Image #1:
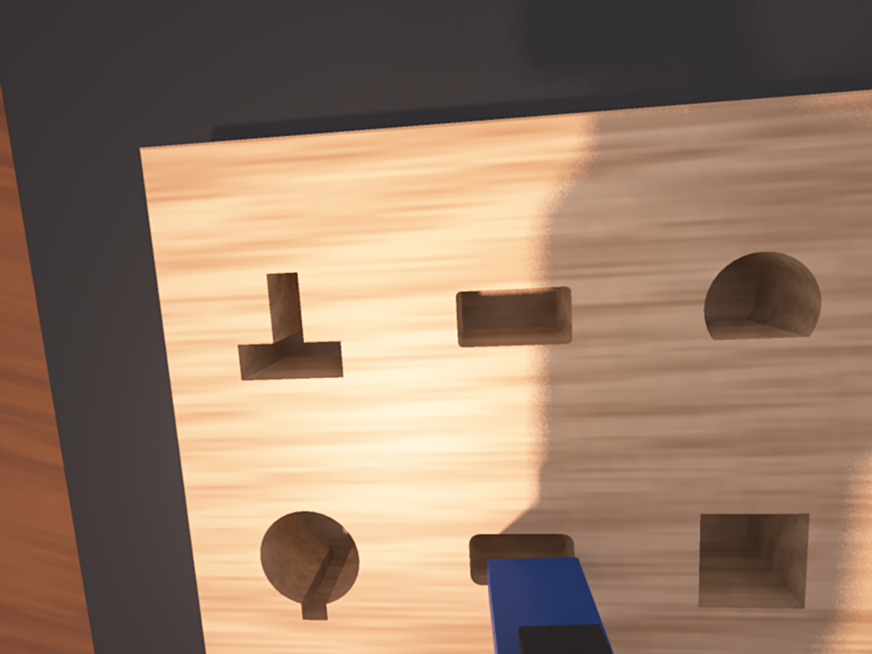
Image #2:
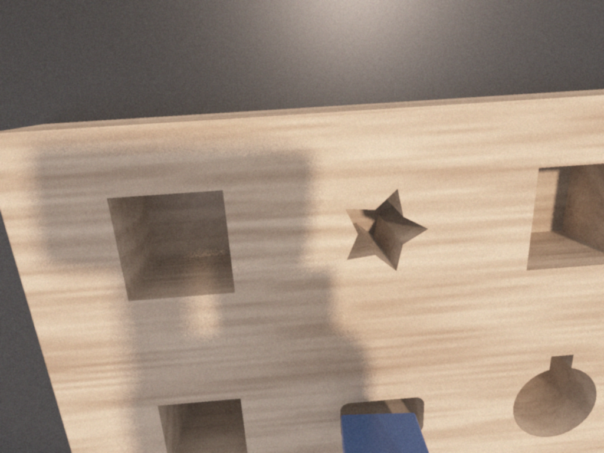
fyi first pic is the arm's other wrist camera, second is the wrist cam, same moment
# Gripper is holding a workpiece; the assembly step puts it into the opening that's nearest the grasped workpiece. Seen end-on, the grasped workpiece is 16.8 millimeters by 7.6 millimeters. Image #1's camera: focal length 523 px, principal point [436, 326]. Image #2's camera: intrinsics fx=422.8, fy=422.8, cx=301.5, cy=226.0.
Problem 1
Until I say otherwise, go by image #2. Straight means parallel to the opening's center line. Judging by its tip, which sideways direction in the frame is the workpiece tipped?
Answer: Right
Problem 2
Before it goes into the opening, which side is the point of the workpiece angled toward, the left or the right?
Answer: It's angled toward the right.
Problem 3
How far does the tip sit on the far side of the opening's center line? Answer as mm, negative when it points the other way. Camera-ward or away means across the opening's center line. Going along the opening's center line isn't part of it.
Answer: -1
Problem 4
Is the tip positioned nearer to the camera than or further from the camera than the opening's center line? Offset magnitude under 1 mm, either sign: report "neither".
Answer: nearer
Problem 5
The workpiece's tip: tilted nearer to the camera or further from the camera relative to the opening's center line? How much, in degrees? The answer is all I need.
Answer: 6° further
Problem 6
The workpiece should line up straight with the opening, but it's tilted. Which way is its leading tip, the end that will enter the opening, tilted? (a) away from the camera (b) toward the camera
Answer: a
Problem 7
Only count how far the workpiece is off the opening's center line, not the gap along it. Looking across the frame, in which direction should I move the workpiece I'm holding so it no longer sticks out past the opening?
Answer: To the right.
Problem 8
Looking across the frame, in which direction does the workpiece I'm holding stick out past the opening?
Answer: To the left.
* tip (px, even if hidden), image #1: [532, 573]
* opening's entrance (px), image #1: [521, 560]
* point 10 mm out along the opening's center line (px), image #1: [525, 594]
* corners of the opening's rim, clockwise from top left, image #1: [468, 533], [574, 534], [575, 586], [470, 585]
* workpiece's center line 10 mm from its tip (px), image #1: [542, 615]
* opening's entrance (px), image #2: [382, 418]
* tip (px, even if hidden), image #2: [377, 426]
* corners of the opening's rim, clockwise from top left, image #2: [339, 403], [424, 396], [423, 433], [341, 440]
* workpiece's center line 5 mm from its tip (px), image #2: [381, 442]
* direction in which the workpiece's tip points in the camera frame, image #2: [0.02, -0.23, 0.97]
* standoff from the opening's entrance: 3 mm
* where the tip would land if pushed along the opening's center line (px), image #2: [374, 416]
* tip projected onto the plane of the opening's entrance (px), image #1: [531, 564]
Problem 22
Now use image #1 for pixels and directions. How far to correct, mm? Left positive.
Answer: 2 mm
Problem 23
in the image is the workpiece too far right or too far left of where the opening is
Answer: too far right
